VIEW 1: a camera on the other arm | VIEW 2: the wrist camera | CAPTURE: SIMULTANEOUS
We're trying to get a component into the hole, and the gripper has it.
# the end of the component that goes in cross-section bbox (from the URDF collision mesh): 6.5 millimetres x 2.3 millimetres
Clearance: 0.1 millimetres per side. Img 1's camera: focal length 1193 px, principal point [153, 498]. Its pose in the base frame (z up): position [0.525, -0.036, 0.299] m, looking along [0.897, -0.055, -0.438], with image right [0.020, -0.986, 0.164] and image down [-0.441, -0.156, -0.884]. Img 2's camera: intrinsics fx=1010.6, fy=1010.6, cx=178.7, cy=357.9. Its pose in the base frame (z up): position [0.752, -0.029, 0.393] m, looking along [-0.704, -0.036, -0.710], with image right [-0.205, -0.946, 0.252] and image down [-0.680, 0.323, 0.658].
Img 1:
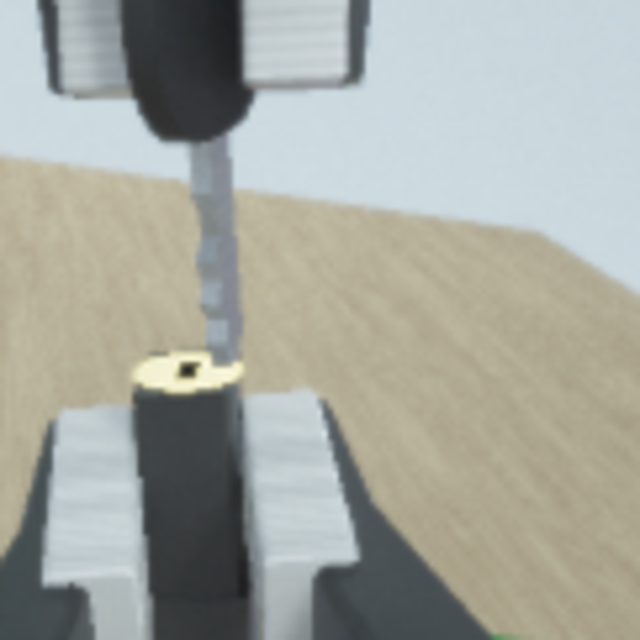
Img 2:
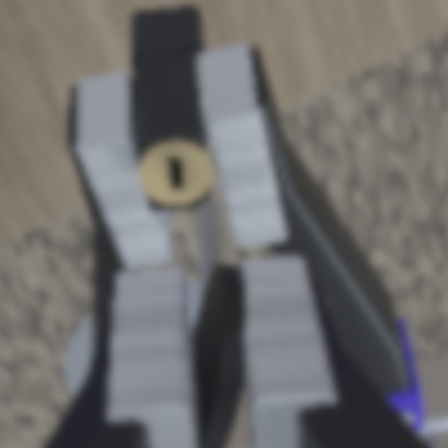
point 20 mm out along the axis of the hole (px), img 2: [180, 250]
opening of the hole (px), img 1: [187, 371]
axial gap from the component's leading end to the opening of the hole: 3 mm

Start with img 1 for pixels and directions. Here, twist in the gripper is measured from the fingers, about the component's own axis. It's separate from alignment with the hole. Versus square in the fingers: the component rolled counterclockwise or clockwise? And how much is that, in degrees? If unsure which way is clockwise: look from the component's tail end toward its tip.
Unclear from this view: somewhere between 43 deg clockwise and 11 deg clockwise. A closer look or another angle would help.

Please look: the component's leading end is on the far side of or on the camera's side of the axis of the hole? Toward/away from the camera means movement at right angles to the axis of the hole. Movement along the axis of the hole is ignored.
camera's side

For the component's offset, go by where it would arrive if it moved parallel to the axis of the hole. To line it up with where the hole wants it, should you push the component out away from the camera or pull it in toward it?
Push out
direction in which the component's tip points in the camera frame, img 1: [0.10, 0.90, 0.43]
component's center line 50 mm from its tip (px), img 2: [213, 434]
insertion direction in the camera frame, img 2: [-0.03, -0.71, 0.70]
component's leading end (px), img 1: [224, 364]
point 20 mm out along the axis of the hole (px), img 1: [179, 196]
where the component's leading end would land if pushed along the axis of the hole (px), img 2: [206, 197]

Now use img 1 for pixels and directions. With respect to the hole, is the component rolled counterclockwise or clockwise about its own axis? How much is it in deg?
Can't tell exactly from this view: probably between 25 deg clockwise and 7 deg counterclockwise. A closer look or another angle would help.
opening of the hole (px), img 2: [175, 173]
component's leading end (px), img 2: [207, 206]

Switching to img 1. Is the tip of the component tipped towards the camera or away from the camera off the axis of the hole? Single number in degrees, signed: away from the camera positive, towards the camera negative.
0

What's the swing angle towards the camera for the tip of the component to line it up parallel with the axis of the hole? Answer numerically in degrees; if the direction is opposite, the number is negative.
0
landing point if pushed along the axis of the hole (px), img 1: [225, 387]
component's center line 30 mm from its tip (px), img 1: [203, 78]

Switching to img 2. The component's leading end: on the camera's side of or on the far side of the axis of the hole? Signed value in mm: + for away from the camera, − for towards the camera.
5

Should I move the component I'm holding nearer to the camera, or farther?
I should move it nearer.
